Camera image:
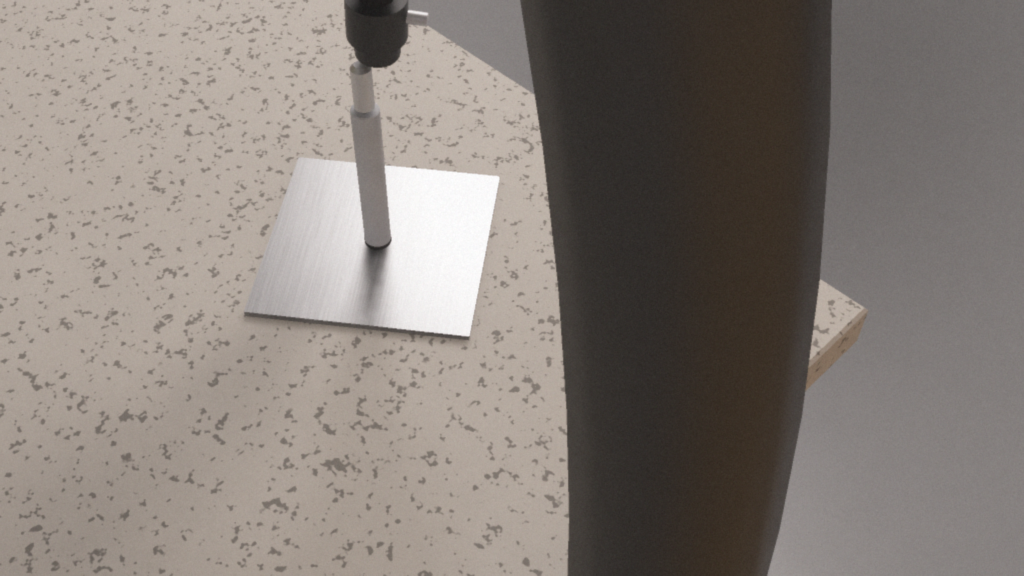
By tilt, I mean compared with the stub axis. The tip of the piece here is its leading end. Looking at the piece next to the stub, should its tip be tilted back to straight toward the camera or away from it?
Its tip should be tilted back toward the camera.

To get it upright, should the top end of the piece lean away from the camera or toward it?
away

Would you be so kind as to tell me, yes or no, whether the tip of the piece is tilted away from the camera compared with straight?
Yes

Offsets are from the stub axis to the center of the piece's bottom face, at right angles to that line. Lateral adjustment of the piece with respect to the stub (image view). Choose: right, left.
Left

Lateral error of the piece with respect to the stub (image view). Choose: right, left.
Right

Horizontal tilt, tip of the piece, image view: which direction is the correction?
Right

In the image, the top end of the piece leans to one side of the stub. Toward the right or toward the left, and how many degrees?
Toward the right, 2°

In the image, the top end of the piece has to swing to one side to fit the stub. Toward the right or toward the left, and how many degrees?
Toward the left, 2°

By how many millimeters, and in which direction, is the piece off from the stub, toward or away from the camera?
3 mm away from the camera

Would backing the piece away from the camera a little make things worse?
Yes

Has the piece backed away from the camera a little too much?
Yes
